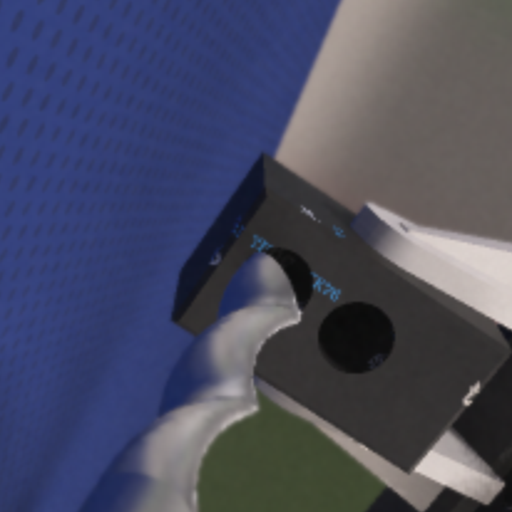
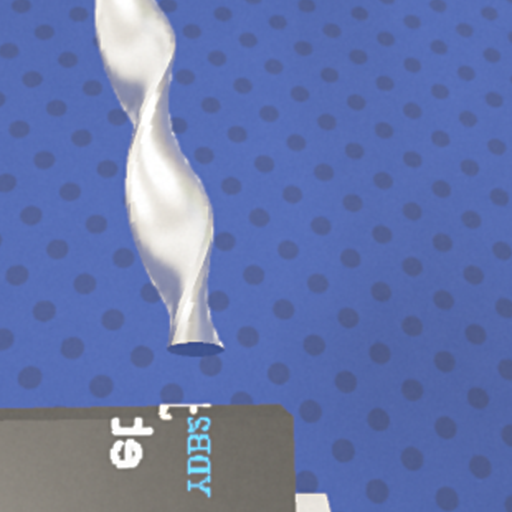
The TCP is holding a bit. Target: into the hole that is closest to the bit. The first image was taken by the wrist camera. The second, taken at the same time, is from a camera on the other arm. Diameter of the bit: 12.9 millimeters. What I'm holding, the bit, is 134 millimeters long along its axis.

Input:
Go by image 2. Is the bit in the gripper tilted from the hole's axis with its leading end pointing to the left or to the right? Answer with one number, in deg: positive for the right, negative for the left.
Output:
11

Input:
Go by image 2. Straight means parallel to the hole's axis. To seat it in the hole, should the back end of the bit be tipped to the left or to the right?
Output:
right

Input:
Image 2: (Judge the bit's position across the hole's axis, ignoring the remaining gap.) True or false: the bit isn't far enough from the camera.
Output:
False

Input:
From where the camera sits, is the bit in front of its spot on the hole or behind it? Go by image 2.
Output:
behind

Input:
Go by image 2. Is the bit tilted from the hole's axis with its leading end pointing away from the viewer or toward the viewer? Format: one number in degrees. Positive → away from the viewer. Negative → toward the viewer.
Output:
-8

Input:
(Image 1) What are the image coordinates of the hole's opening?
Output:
(274, 284)

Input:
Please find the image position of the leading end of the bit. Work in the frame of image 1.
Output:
(273, 286)

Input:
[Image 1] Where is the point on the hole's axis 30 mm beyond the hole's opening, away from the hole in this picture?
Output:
(279, 339)

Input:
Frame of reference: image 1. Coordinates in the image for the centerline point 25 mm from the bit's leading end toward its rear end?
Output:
(239, 346)

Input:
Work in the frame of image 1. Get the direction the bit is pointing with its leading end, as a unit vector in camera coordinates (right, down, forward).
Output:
[0.31, -0.42, 0.85]

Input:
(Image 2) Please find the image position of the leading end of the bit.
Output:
(196, 349)

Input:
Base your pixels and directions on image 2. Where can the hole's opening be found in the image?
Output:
(183, 414)

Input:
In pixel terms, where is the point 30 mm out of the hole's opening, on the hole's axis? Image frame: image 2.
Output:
(184, 207)

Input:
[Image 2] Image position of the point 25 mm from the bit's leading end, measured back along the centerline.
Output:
(166, 194)

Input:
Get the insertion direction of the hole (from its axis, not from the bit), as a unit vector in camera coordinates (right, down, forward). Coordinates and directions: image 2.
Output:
[0.01, 0.97, -0.24]

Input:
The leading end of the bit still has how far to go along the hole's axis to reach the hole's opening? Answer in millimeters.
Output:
9.2 mm

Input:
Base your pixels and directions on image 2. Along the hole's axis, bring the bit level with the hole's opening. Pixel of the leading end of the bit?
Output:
(196, 414)

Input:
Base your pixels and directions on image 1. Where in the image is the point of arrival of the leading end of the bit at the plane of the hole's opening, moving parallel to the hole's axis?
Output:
(272, 271)
